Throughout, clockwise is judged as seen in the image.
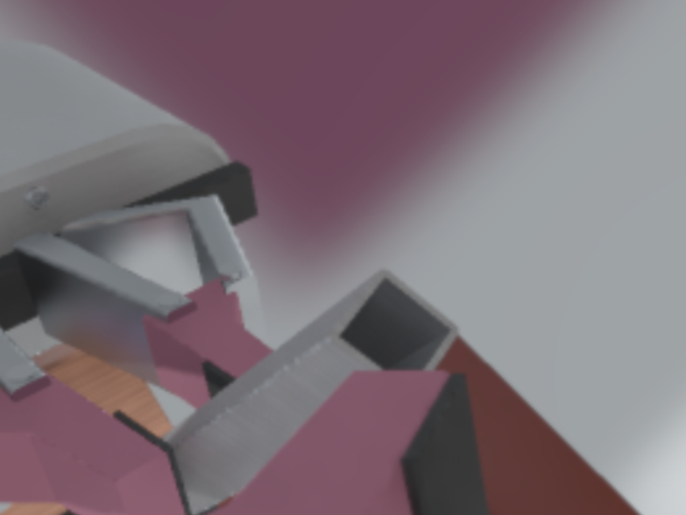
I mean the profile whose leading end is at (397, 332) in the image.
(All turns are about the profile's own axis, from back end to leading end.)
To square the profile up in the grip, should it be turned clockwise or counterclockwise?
clockwise

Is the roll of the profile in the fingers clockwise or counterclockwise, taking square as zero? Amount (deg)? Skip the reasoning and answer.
18.5° counterclockwise
